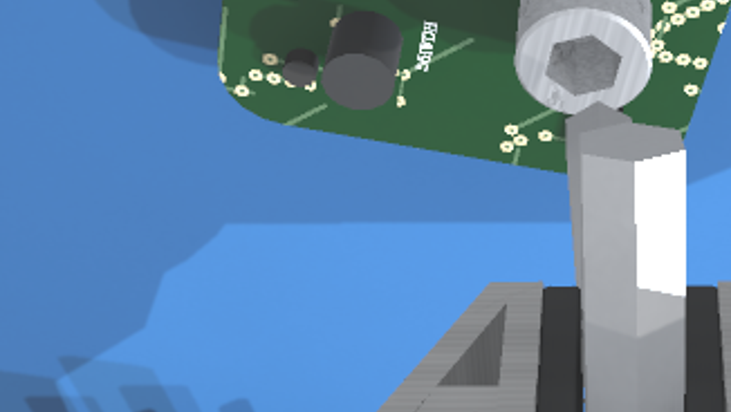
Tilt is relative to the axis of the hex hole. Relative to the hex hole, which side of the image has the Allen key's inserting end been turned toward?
Left

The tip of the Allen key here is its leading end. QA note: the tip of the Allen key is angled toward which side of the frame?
Left

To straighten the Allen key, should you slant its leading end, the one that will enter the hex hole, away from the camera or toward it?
toward

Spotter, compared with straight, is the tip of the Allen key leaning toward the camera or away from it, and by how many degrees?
Away from the camera, 22°

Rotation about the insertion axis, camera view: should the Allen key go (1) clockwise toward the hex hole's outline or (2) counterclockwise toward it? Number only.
1

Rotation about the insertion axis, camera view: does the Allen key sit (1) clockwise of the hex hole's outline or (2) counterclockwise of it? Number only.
2

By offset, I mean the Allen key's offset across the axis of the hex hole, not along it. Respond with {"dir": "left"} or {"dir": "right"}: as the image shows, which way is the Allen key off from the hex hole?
{"dir": "right"}

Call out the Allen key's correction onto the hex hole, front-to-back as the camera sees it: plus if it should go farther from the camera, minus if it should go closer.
-2.2 mm

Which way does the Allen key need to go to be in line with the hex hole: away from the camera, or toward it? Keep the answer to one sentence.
It needs to go toward the camera.
